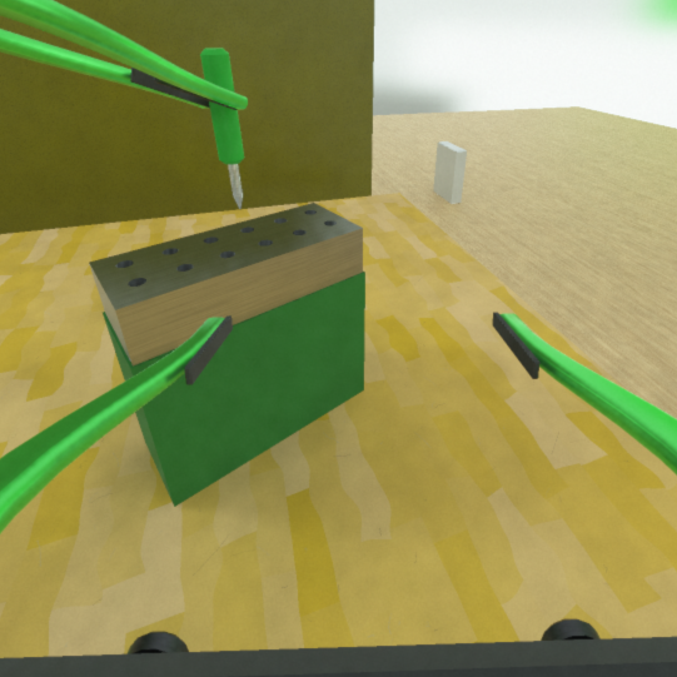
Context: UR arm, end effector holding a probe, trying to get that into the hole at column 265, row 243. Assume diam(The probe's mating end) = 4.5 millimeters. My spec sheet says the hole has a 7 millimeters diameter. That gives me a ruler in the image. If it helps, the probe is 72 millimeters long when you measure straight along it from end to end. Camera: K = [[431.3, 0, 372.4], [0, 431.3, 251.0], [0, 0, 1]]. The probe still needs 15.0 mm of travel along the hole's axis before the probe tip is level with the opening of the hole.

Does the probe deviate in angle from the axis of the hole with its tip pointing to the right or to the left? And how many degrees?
Right, 1.5°
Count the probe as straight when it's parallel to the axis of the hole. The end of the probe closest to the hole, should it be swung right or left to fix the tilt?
It should be swung left.
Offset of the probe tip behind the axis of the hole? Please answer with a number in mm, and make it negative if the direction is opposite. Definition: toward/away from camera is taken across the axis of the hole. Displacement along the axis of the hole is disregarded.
11.2
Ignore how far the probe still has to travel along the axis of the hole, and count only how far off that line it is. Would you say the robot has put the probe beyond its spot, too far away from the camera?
Yes
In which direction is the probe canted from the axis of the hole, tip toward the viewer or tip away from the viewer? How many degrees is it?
Away, 1.1°
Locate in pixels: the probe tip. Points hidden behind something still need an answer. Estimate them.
(240, 208)
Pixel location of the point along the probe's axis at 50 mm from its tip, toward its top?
(222, 103)
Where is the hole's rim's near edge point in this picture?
(266, 246)
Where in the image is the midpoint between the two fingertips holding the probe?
(226, 103)
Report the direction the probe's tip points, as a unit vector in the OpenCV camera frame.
[0.00, 0.87, 0.48]
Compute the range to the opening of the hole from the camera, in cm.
22.1 cm
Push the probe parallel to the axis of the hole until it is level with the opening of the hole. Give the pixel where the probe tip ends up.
(243, 235)
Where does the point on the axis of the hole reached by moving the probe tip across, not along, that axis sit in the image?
(262, 215)
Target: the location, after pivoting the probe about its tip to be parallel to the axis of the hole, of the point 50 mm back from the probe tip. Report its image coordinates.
(226, 103)
